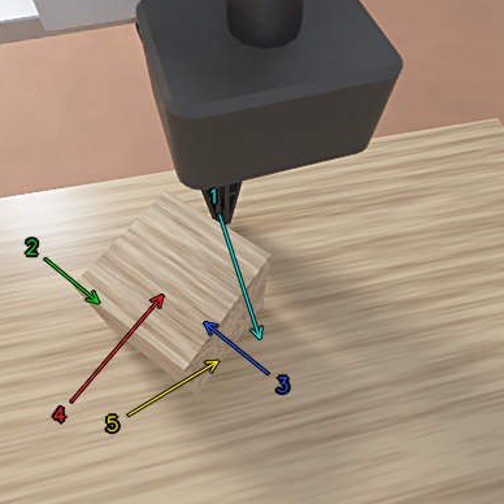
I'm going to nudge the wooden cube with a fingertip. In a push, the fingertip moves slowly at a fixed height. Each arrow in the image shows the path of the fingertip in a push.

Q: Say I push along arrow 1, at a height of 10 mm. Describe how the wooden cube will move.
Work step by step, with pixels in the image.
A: The push goes from [219, 214] to [259, 338].
In the image, it goes mostly down.
The center of mass is at [182, 295]. Projected to the push's height, it's at [186, 308].
The push's line passes right of the center of mass.
Pushing down, right of the center of mass, turns it clockwise.
Answer: It slides, and turns clockwise by about 35° (seen from above).
